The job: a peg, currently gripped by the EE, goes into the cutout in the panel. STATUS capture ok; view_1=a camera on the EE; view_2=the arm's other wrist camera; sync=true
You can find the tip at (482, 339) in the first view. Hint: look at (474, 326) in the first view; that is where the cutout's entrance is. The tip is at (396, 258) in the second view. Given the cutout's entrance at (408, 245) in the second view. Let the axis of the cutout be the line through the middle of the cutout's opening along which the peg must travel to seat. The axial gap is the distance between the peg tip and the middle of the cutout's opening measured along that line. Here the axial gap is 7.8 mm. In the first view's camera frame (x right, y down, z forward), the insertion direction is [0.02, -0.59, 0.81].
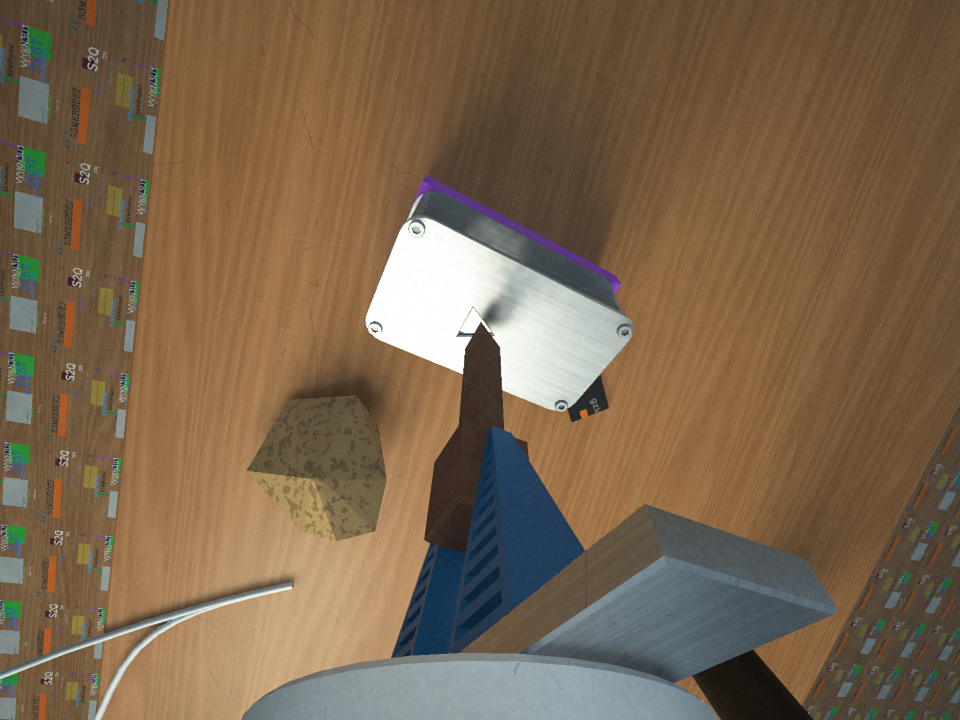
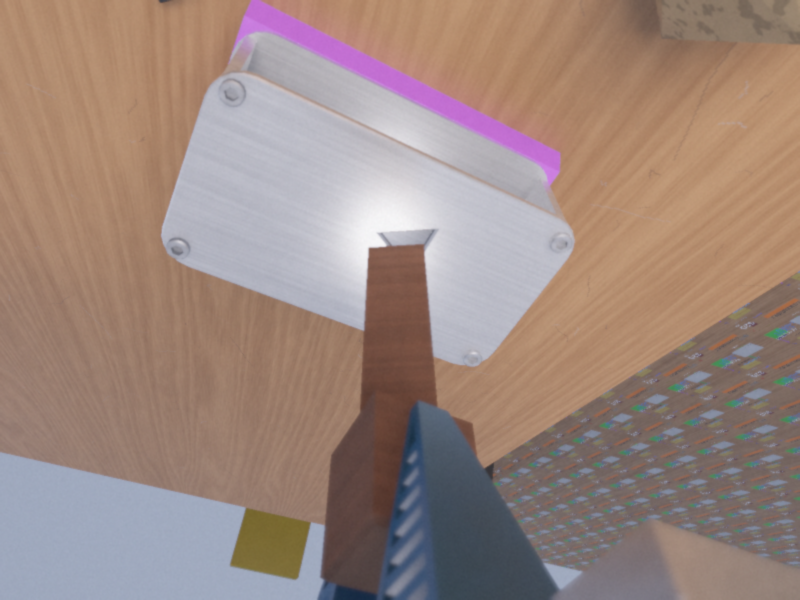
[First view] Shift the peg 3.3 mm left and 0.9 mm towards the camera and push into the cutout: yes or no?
Yes. It's already straight, so go ahead.
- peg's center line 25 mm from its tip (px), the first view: (481, 377)
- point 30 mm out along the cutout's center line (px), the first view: (471, 370)
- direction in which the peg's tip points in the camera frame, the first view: [0.01, -0.58, 0.82]
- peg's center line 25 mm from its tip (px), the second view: (398, 320)
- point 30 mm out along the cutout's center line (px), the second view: (412, 315)
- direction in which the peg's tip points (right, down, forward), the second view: [-0.01, -0.61, 0.79]
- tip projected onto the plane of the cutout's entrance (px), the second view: (396, 242)
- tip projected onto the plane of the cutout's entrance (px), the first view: (482, 329)

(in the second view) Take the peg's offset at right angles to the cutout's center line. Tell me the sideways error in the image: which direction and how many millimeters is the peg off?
Left, 3.2 mm

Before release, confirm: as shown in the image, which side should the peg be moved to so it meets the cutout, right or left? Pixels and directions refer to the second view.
Right

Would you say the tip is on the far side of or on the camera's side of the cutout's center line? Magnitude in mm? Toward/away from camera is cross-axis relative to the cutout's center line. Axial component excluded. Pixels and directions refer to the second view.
1.2 mm to the camera's side
